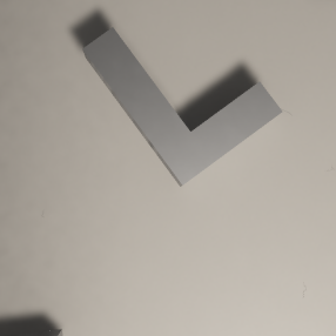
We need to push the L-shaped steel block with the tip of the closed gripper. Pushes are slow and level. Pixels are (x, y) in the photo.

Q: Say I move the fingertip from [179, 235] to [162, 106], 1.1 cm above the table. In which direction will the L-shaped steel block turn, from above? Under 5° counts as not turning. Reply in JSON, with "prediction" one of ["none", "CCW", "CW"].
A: {"prediction": "none"}
